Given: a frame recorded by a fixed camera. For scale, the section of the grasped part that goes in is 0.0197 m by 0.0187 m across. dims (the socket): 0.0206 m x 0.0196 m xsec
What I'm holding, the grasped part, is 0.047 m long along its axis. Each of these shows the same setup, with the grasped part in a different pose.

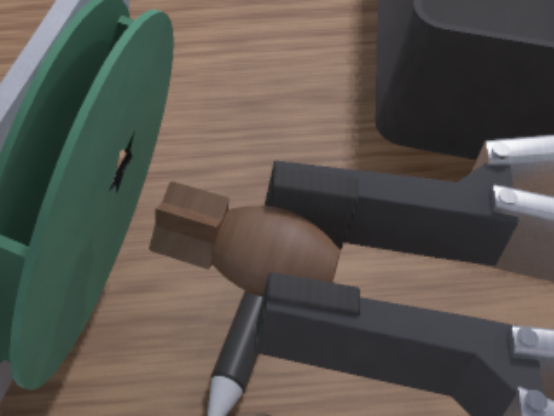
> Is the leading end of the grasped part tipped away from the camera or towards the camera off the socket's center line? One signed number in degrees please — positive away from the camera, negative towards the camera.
4

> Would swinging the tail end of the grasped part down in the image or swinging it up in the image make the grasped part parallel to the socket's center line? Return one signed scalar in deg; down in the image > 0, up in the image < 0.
4

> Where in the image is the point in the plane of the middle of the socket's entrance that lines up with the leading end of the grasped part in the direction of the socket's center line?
[103, 195]

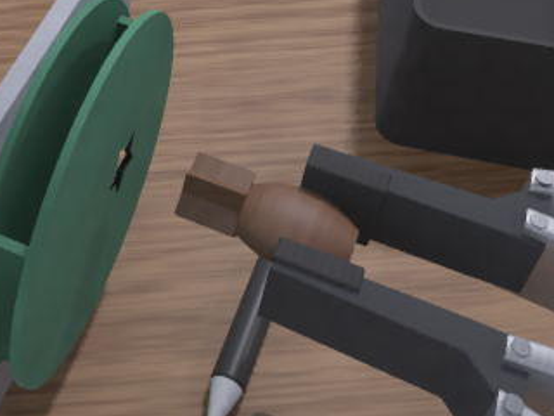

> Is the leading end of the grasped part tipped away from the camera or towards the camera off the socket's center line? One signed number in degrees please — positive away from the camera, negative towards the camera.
0

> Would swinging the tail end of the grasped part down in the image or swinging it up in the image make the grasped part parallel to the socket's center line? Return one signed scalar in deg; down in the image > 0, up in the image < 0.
0

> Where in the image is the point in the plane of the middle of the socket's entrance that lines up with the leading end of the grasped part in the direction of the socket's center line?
[121, 162]

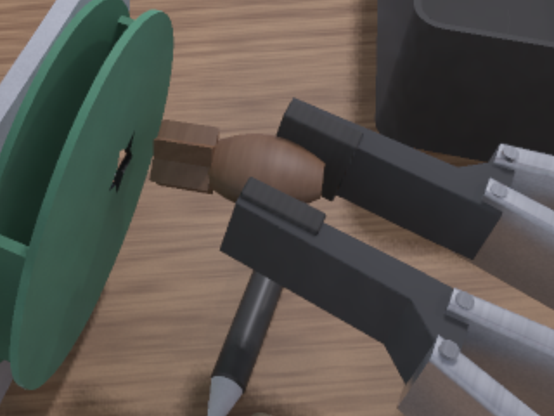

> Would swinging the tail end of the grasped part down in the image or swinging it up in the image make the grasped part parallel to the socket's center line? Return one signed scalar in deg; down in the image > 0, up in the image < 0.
11

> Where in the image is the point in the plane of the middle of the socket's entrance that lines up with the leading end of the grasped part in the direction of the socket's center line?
[132, 145]

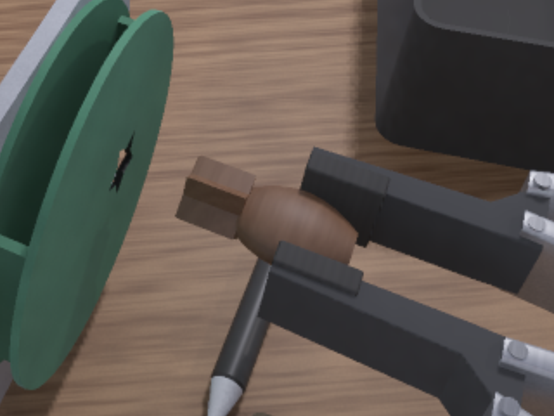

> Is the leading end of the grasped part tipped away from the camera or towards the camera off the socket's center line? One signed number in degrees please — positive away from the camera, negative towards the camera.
0

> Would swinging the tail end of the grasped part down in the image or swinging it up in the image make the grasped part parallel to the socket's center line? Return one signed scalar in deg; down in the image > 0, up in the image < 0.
0

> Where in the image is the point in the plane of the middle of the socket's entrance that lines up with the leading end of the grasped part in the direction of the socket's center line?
[122, 165]

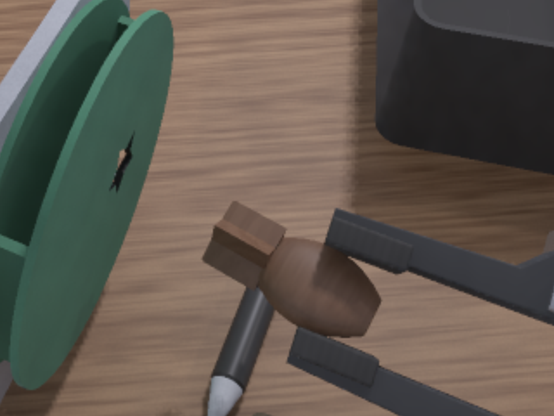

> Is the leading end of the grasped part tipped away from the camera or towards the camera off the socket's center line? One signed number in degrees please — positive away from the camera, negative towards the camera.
6

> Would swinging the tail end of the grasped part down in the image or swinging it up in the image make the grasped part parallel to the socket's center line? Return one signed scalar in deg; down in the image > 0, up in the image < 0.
-8

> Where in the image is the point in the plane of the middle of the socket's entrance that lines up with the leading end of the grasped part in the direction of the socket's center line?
[121, 194]

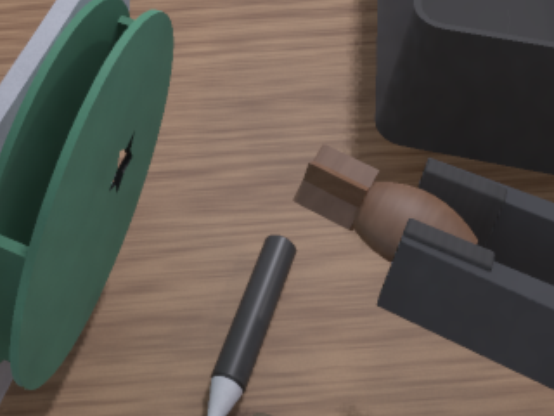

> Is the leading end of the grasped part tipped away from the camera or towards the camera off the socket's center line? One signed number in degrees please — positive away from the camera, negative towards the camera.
5

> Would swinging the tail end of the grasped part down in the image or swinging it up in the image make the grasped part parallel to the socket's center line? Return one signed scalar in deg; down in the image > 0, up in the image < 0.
-7

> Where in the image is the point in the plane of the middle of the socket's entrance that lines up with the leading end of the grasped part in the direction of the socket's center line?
[147, 118]
